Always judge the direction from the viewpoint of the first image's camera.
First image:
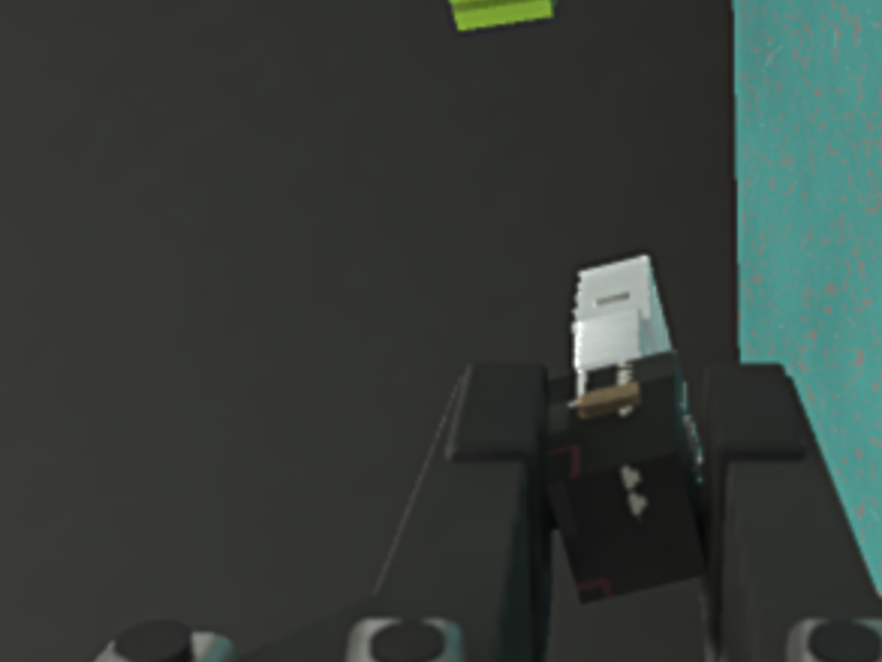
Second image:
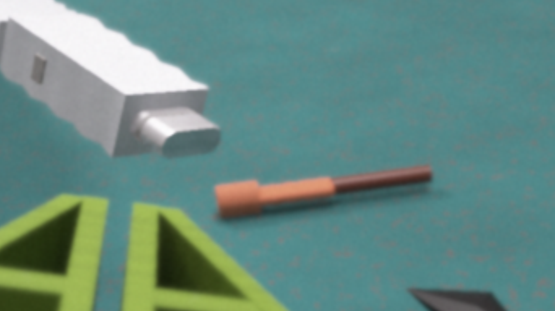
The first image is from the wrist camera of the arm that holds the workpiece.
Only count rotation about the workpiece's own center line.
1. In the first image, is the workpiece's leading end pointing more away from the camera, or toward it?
away
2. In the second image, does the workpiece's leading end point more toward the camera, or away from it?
toward
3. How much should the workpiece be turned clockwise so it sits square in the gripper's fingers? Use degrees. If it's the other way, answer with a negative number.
+15
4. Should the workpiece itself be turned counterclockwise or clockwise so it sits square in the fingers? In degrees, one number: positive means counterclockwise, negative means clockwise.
-15
